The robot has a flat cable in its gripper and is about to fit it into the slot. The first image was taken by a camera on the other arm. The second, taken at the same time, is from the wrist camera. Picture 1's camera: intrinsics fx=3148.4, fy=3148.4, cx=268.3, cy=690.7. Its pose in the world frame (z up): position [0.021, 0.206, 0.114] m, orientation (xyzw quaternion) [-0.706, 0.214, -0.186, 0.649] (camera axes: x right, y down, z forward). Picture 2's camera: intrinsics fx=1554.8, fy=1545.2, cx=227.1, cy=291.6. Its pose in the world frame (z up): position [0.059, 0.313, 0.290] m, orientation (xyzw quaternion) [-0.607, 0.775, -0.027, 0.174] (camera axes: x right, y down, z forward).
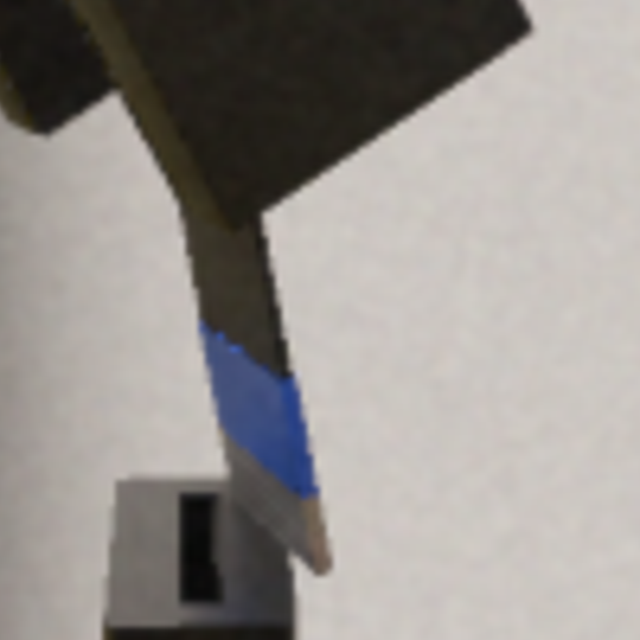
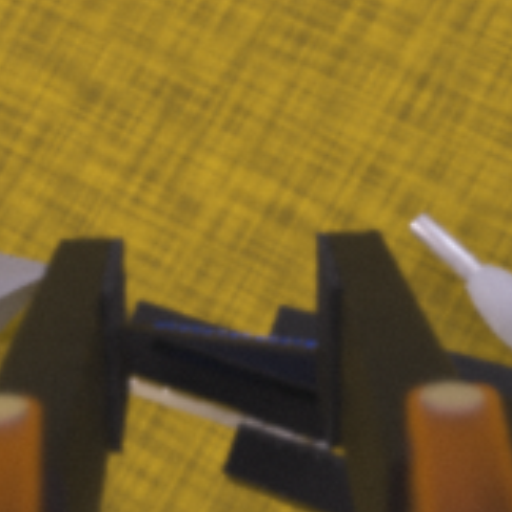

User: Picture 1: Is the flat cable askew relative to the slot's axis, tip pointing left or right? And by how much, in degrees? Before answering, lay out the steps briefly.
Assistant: Tip at (280, 531)
10 mm back along its center line: (244, 346)
If it were straight, that would be at (279, 343)
The difference has a component of 35.2 px left
At about 19.4 px/mm, that's 35.2 / 19.4 = 1.8 mm
Its back end leans asin(1.8 / 10) = 10° that way, so its tip points right
So: 10 deg right
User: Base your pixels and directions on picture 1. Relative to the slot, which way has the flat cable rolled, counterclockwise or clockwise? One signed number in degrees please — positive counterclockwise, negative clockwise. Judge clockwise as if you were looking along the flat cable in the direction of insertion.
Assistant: 11
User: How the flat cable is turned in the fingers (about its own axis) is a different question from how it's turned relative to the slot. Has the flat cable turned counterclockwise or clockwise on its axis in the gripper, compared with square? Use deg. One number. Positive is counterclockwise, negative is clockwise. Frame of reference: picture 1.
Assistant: -9
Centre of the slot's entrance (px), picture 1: (200, 545)
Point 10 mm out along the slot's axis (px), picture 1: (197, 358)
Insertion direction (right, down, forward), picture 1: [0.00, 0.95, 0.31]
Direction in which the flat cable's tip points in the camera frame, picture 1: [0.19, 0.94, 0.29]
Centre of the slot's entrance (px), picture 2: (235, 370)
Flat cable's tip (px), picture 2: (247, 338)
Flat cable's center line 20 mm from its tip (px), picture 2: (232, 339)
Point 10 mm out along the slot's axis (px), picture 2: (233, 358)
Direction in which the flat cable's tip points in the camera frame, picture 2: [0.10, 0.02, 0.99]
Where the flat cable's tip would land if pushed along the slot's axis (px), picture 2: (247, 339)
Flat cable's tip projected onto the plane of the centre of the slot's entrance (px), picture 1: (280, 545)
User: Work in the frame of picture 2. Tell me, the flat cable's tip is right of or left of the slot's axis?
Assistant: Right
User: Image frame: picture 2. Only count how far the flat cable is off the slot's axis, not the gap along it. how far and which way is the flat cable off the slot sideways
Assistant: 1.5 mm right
